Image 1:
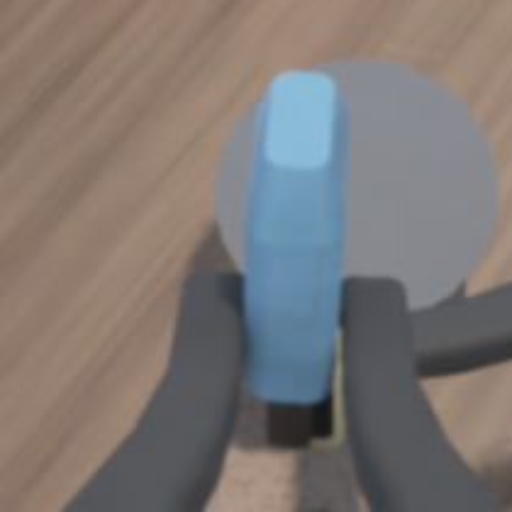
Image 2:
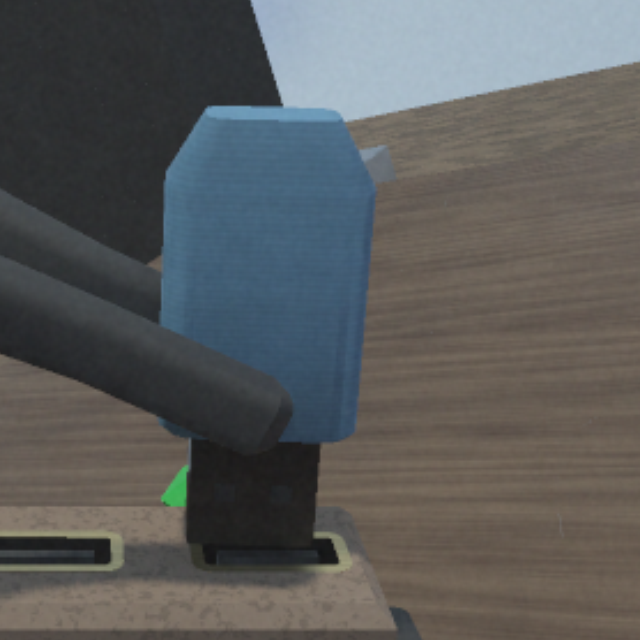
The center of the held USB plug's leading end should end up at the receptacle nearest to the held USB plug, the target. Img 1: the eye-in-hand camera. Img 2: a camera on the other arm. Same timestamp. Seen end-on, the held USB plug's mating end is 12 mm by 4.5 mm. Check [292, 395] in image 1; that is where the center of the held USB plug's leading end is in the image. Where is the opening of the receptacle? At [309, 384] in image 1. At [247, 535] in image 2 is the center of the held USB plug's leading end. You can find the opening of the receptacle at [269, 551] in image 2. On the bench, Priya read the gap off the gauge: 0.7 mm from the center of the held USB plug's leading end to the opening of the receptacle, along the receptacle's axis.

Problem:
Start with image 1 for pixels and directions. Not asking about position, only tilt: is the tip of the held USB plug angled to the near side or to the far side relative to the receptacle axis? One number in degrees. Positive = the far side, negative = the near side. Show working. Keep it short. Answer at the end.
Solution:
If it were straight, the held USB plug would be seen about 33° from end-on
It's seen about 34° from end-on
Its tail end leans 34 - 33 = 1° to the far side, so its tip points to the near side
Final answer: -1

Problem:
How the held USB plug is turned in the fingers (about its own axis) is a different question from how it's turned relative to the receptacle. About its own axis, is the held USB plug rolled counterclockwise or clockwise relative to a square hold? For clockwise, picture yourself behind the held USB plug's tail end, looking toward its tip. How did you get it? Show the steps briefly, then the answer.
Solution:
Across its tip, its midline runs from [271, 394] to [313, 397]
Square in the fingers, that would run from [271, 395] to [313, 396]
So it's rolled about 2° clockwise
Final answer: Clockwise

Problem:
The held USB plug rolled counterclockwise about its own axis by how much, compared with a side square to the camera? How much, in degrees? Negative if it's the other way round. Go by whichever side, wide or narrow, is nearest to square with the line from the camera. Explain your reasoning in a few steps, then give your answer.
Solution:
Across its tip, its midline runs from [271, 394] to [313, 397]
Square to the camera, that would run from [271, 395] to [313, 396]
So it's rolled about 2° clockwise
Final answer: -2

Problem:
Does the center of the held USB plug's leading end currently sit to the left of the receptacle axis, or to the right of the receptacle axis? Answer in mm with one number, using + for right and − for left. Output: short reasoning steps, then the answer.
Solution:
Tip at [292, 395], receptacle at [309, 384]
Gap along the axis ≈ 0.7 mm
Pushed straight in, it lands at [292, 399]
Its miss has a component of 17.1 px left
Scale that way ≈ 9.37 px/mm
Offset = 17.1 / 9.37 = 1.8 mm
Final answer: -1.8

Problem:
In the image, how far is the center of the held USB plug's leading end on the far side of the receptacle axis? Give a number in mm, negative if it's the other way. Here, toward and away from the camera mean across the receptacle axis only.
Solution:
-1.8

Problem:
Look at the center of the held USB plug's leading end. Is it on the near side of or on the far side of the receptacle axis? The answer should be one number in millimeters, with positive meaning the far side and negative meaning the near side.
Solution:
-1.8

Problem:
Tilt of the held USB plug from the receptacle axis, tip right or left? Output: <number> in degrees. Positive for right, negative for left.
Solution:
-1
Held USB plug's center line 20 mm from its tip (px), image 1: [295, 274]
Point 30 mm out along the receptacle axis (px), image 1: [310, 198]
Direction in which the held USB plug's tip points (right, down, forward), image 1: [-0.03, 0.81, 0.59]
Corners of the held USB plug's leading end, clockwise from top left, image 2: [184, 521], [307, 525], [313, 549], [186, 545]
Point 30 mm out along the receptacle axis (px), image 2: [283, 249]
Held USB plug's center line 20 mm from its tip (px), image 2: [259, 342]
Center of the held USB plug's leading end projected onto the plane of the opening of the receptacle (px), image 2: [247, 541]

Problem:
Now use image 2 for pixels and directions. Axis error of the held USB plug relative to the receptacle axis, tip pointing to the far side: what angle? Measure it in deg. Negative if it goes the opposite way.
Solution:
+1

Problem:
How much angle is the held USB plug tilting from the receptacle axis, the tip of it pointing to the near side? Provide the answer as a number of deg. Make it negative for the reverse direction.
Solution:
-1

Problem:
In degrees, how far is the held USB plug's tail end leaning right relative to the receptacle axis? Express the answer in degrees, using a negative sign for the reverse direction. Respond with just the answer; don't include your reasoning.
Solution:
+1

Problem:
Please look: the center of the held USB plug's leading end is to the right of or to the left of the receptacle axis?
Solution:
Left

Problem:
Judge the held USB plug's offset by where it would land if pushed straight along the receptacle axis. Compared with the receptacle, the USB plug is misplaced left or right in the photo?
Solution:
Left
